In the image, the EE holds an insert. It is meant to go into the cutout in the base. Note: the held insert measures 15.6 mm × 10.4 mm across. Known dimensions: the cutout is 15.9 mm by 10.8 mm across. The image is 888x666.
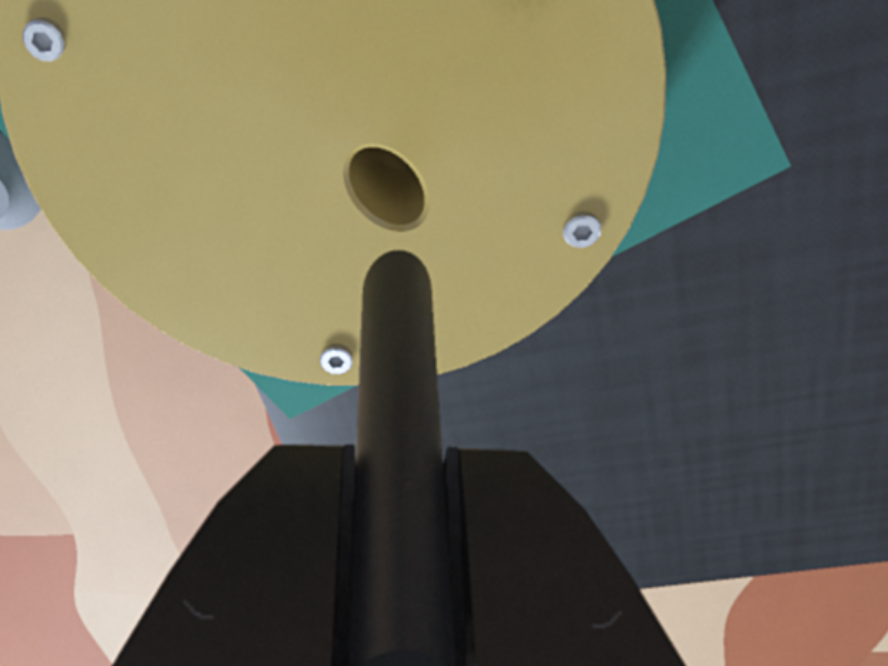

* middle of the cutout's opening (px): x=386, y=189
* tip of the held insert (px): x=397, y=294
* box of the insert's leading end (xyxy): [362, 250, 432, 336]
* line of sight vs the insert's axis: 34°
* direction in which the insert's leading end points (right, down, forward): [0.01, -0.63, 0.77]
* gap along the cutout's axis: 24.6 mm
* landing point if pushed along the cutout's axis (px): x=403, y=210

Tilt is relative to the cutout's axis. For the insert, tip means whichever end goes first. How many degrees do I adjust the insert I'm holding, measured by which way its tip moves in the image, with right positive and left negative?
3°

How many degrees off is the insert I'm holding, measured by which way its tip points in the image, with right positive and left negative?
-3°

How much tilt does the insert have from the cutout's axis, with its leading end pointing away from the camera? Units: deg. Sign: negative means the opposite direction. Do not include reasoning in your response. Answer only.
+2

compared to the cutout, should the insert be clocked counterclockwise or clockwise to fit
counterclockwise

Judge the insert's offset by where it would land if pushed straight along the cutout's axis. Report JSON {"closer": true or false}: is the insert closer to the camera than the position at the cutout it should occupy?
{"closer": false}

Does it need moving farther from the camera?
No.
